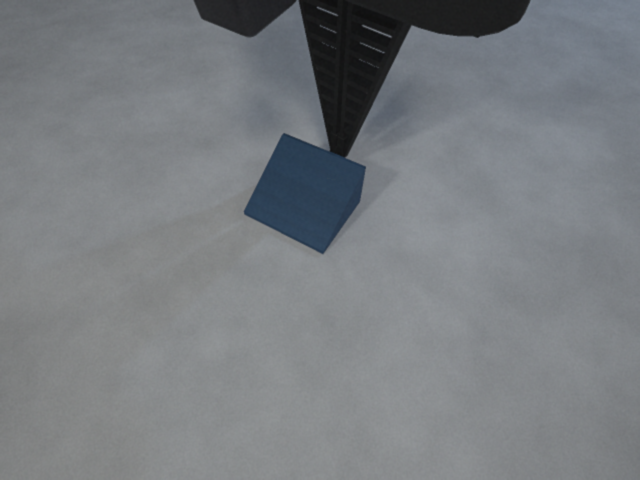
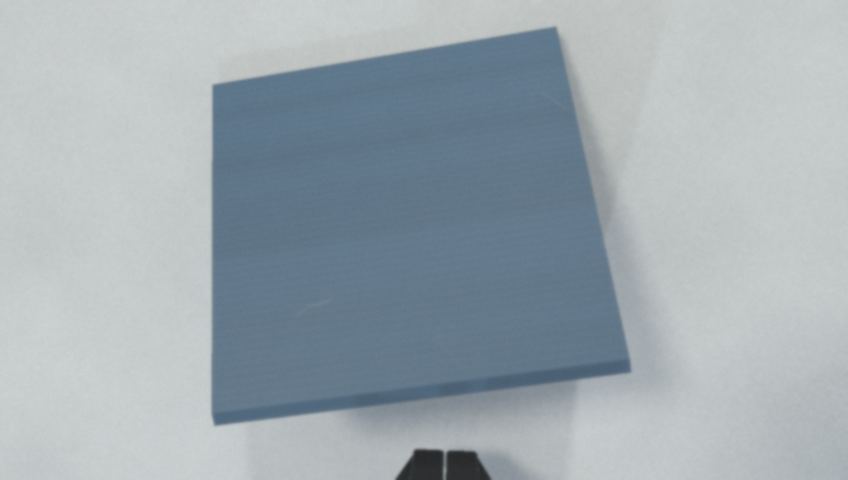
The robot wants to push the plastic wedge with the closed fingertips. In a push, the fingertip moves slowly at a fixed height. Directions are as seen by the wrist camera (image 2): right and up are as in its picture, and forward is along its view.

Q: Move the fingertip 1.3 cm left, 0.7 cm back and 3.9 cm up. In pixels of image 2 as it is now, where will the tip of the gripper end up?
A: (369, 243)

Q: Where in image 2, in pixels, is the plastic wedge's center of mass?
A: (407, 246)

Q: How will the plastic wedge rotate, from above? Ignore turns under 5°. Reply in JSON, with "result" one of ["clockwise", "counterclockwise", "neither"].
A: {"result": "clockwise"}
